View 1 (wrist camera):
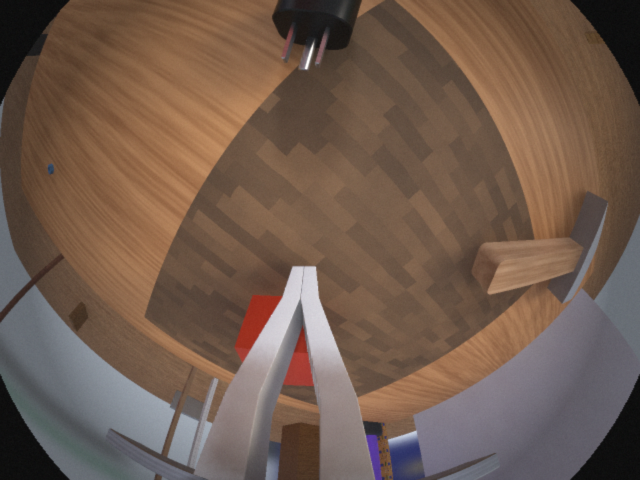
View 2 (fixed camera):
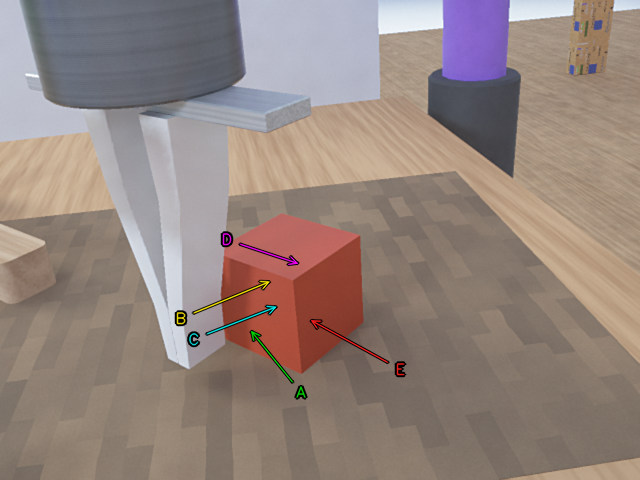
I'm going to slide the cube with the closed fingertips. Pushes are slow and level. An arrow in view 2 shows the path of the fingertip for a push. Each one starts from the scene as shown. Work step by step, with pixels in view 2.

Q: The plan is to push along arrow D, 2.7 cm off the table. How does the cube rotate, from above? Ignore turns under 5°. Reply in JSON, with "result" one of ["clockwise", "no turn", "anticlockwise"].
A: Center of mass: [291, 288]
Path: [240, 244] to [297, 263]
Looking along the push, its line passes 1.3 cm left of the center of mass.
Pushing on the left turns it clockwise.
Answer: {"result": "clockwise"}

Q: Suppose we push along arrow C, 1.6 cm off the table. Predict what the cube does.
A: Center of mass: [291, 288]
Path: [207, 333] to [275, 307]
The line of the push goes through the center of mass.
That leaves almost no lever to turn it.
Answer: It slides along with almost no turn.
